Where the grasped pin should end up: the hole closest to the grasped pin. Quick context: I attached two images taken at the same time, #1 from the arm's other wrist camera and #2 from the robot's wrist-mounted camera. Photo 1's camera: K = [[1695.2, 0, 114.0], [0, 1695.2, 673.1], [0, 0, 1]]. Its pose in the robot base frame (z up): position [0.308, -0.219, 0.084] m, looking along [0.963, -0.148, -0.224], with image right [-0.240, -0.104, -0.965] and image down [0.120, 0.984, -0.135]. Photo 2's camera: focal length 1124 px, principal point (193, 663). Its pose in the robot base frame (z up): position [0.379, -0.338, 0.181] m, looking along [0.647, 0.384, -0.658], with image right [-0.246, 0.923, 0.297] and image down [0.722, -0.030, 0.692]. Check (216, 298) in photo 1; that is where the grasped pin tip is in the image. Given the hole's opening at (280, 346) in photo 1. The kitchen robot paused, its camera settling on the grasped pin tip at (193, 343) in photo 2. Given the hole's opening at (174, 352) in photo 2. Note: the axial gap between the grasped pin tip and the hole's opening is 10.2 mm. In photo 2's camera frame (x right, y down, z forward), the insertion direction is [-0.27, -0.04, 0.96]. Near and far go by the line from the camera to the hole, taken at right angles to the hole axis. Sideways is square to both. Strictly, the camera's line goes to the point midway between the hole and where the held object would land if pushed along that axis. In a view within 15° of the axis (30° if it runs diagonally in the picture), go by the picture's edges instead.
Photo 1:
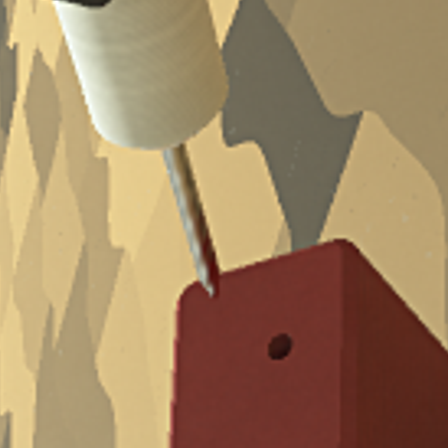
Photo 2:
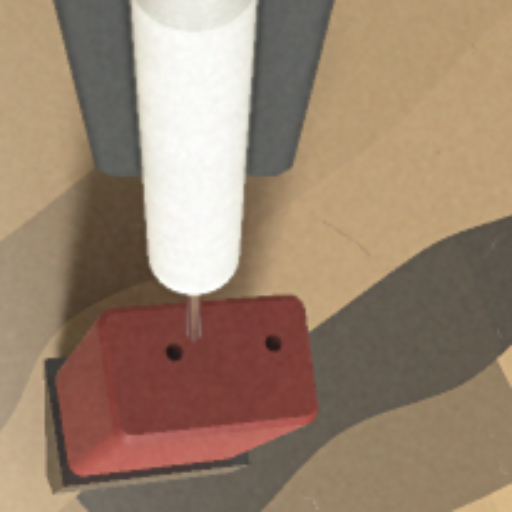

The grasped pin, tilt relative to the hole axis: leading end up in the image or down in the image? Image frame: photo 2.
down
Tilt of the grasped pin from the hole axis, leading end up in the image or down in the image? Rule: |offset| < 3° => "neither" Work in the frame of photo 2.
down
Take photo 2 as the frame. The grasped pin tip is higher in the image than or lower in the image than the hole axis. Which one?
lower
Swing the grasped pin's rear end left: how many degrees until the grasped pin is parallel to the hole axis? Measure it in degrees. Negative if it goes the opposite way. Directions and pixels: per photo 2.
-15
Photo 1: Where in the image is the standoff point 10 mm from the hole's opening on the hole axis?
(227, 296)
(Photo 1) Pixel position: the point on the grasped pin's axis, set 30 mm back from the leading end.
(136, 18)
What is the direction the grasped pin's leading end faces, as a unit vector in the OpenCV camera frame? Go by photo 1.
[0.25, 0.52, 0.81]
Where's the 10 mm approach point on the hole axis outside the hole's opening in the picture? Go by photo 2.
(192, 336)
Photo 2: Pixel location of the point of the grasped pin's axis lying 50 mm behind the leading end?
(193, 90)
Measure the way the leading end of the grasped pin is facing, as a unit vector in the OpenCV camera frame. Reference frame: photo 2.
[0.00, 0.22, 0.98]
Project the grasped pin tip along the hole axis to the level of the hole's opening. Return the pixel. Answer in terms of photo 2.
(175, 359)
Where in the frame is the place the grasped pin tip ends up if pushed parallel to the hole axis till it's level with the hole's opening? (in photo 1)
(270, 349)
